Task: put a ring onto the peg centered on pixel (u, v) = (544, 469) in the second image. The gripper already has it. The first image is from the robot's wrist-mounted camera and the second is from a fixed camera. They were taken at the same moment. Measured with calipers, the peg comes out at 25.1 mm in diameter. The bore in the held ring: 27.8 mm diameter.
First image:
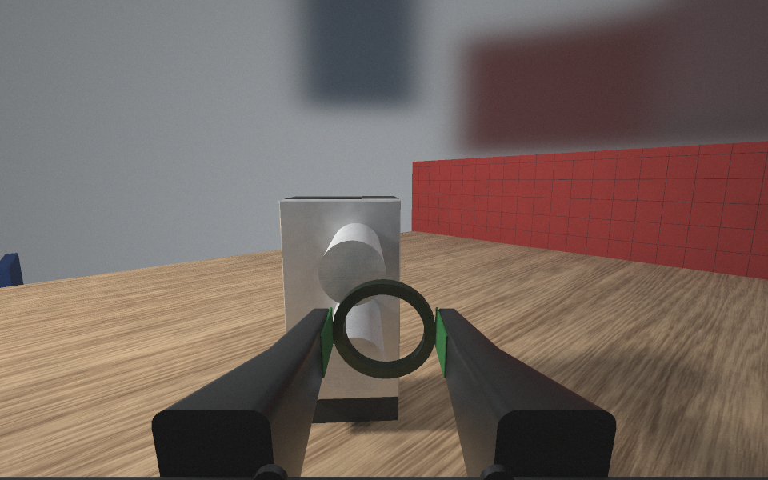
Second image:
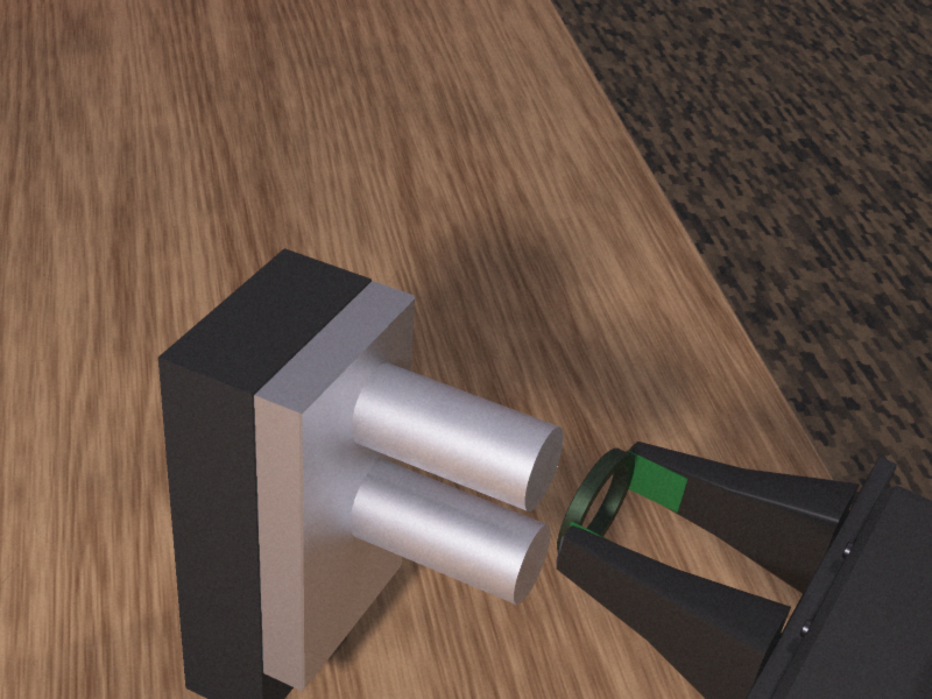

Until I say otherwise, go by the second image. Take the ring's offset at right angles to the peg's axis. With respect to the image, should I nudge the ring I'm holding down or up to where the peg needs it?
up
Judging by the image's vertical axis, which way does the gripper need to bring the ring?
Up
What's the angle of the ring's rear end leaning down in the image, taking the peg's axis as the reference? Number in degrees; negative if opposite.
8
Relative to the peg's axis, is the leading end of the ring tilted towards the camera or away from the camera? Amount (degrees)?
2° away
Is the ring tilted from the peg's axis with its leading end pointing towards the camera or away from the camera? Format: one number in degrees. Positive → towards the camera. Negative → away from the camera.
-2
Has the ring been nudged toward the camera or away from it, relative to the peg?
Away from it
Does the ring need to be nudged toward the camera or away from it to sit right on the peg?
Toward it
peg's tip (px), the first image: (352, 273)
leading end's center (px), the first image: (384, 326)
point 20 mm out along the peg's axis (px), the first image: (350, 289)
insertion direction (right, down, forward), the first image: [-0.05, -0.16, 0.99]
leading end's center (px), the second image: (589, 501)
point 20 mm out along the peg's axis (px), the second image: (610, 494)
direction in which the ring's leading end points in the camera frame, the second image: [-0.82, -0.44, 0.37]
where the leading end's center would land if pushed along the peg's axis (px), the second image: (555, 488)
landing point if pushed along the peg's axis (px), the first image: (382, 315)
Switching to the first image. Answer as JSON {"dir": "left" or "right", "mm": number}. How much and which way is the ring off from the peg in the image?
{"dir": "right", "mm": 11}
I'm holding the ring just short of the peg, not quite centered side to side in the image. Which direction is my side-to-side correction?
Leftward.
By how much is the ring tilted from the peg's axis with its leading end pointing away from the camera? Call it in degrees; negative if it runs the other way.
-4
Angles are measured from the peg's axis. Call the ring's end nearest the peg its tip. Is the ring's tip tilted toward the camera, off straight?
Yes.
